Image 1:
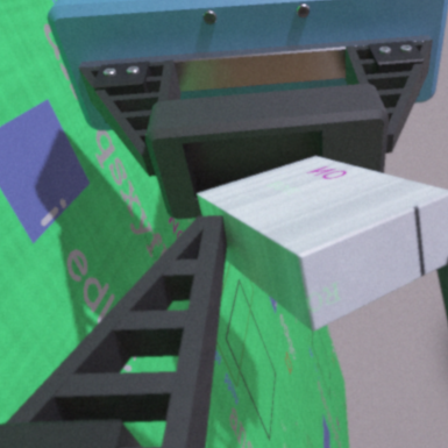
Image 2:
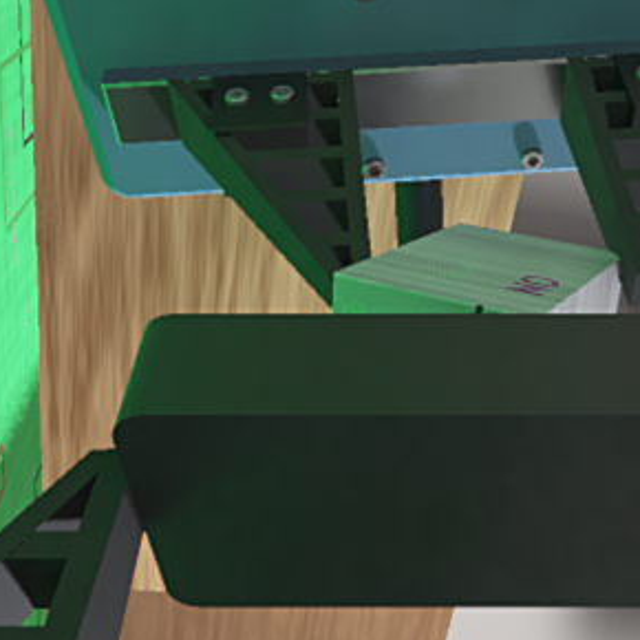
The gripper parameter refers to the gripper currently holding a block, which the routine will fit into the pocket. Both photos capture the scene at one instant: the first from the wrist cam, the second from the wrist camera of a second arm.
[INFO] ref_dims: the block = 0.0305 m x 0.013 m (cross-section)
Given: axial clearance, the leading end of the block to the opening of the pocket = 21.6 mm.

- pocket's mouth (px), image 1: (256, 166)
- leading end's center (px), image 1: (264, 200)
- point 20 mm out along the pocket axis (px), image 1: (260, 215)
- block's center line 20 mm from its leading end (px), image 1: (308, 220)
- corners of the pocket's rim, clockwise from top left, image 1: (181, 143), (322, 130), (323, 186), (195, 199)
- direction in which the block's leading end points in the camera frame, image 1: [-0.52, -0.20, 0.83]
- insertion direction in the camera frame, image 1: [-0.13, -0.65, 0.75]
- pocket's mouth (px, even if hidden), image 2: (413, 425)
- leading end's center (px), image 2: (427, 340)
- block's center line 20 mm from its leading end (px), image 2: (482, 306)
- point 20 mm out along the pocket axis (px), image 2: (414, 314)
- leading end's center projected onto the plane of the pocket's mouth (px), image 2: (427, 459)
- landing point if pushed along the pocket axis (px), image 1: (260, 147)
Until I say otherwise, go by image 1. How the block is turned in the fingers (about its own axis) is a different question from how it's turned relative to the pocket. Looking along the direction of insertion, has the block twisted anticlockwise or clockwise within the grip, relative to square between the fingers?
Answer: anticlockwise
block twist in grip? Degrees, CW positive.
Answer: -9°
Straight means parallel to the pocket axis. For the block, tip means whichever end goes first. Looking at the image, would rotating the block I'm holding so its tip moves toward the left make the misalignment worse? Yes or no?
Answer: Yes
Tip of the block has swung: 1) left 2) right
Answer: 1
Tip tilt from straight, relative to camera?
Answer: 26° away from the camera.
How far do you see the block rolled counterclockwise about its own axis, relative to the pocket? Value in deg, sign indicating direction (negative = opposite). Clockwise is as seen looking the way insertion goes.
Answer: 0
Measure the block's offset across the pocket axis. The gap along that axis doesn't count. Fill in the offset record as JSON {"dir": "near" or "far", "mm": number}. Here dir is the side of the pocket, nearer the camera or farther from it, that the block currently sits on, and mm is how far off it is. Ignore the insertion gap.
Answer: {"dir": "near", "mm": 6.1}
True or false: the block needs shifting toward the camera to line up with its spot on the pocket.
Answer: False
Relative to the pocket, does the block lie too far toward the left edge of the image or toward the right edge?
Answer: It lies too far toward the right edge.
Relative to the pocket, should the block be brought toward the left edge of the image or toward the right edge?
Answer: It should be brought toward the left edge.
